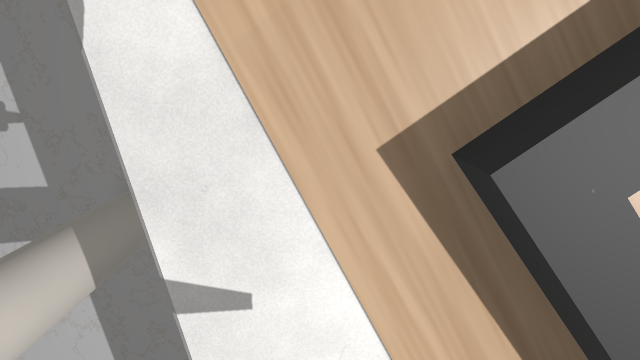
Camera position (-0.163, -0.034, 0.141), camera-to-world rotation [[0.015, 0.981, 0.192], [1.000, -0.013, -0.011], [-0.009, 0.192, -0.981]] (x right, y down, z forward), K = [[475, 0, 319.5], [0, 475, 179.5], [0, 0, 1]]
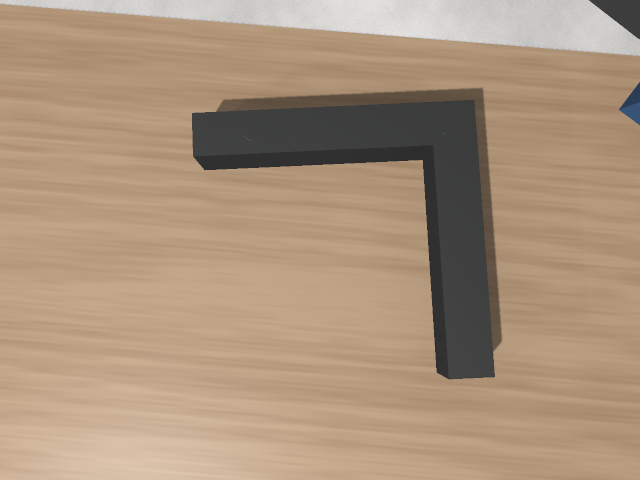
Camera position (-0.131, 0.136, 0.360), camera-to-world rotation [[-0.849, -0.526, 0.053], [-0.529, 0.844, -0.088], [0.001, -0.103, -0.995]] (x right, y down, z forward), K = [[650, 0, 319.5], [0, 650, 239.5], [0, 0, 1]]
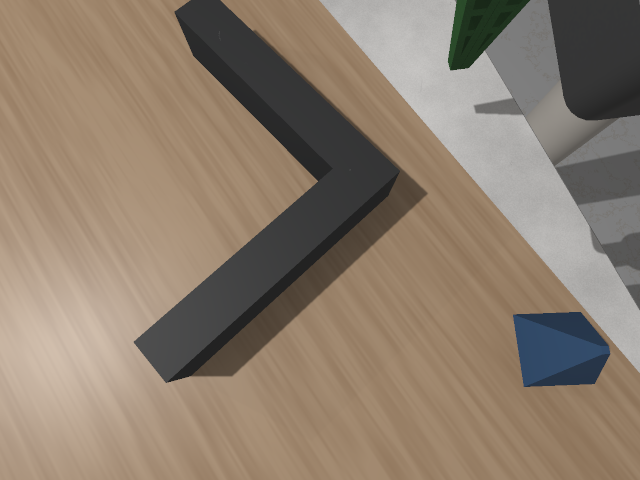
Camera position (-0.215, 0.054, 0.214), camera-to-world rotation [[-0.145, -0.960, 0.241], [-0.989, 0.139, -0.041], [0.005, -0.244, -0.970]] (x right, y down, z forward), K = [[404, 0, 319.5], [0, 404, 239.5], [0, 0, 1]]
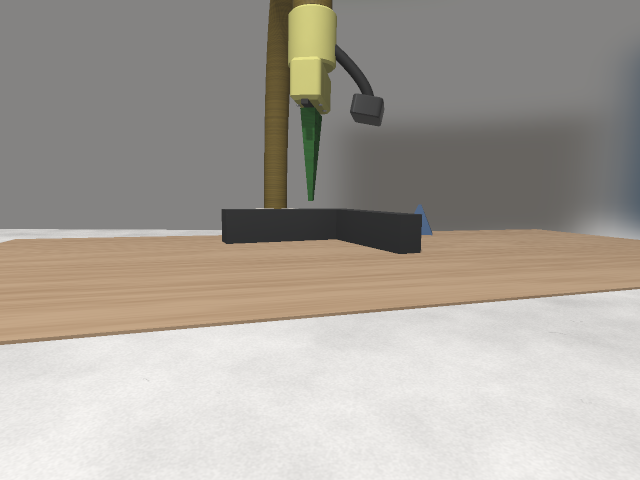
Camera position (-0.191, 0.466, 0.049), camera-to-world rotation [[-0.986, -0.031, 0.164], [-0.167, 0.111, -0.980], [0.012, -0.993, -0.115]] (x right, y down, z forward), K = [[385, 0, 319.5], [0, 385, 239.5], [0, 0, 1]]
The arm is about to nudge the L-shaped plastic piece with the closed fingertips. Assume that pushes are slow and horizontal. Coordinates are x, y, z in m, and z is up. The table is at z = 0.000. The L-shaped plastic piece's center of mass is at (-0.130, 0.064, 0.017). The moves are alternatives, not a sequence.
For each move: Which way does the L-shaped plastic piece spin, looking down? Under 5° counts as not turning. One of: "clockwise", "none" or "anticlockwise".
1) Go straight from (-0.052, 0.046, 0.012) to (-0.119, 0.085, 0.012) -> anticlockwise
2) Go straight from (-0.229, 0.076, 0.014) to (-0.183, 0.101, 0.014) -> clockwise
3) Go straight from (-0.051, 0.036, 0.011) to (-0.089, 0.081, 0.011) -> anticlockwise
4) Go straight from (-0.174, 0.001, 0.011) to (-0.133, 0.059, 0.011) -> none
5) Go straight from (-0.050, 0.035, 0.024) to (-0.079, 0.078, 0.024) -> anticlockwise
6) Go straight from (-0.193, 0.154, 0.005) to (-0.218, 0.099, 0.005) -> anticlockwise
